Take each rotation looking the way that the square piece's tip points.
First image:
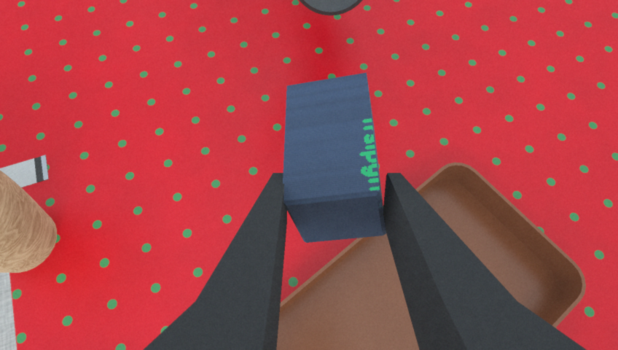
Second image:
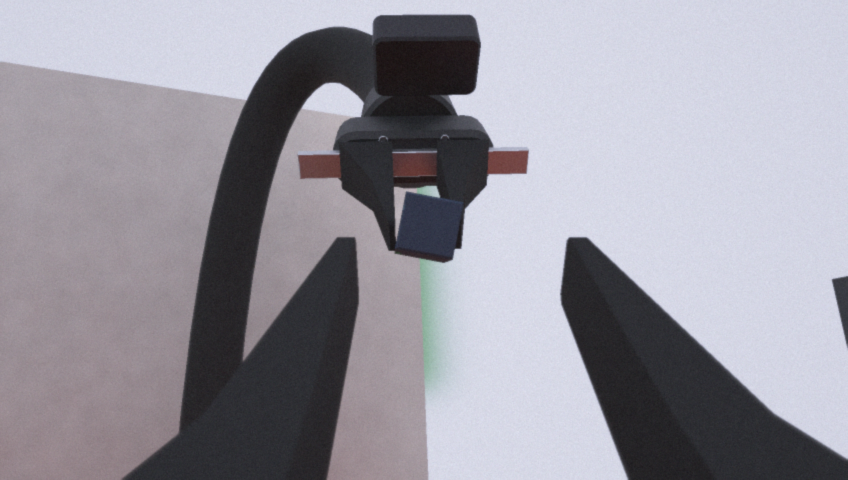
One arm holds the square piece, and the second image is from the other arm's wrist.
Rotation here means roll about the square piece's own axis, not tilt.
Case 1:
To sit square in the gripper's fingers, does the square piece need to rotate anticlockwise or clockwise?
clockwise
